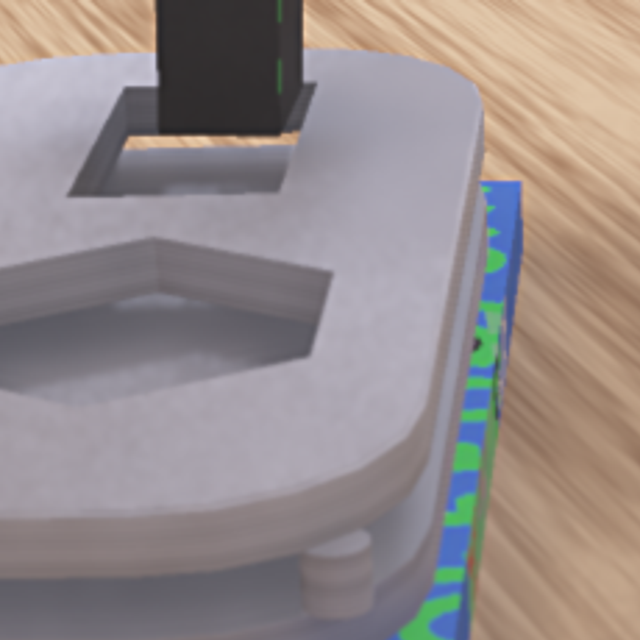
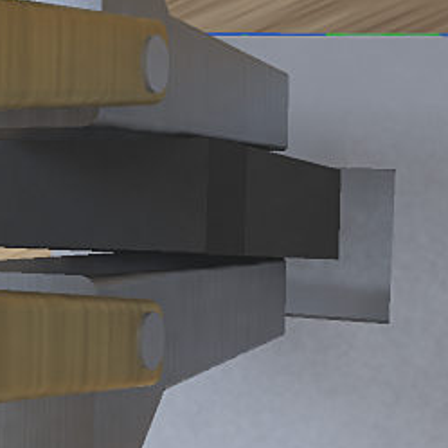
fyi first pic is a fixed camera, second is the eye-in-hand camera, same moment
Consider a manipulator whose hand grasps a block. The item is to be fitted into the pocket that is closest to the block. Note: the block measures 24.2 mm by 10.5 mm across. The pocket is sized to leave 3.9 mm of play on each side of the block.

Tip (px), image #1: [233, 110]
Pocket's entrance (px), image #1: [197, 137]
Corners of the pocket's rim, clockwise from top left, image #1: [124, 86], [318, 81], [279, 193], [65, 198]
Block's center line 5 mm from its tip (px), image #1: [232, 53]
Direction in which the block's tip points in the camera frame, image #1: [0.00, 0.92, 0.40]
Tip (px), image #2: [243, 213]
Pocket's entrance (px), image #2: [259, 239]
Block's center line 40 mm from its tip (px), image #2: [94, 194]
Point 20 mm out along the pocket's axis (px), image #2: [217, 244]
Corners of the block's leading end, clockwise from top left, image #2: [153, 169], [341, 169], [339, 259], [150, 253]
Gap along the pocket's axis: 2 mm
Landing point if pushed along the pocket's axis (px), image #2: [246, 213]
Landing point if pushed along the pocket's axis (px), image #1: [235, 130]
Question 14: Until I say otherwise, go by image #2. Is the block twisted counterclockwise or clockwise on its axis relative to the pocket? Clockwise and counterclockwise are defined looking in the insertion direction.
Counterclockwise
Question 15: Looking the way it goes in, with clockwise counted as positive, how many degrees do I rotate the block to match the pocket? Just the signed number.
+2
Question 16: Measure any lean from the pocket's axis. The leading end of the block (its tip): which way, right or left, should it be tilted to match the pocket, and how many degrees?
Left, 7°
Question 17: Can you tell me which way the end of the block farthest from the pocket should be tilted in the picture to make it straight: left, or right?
Right
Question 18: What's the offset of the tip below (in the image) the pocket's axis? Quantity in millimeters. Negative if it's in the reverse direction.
-3
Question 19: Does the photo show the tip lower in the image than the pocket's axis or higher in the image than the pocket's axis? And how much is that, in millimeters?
Higher, 3 mm
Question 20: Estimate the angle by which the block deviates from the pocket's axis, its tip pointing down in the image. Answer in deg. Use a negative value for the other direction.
3
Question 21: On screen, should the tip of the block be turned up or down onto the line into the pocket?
up
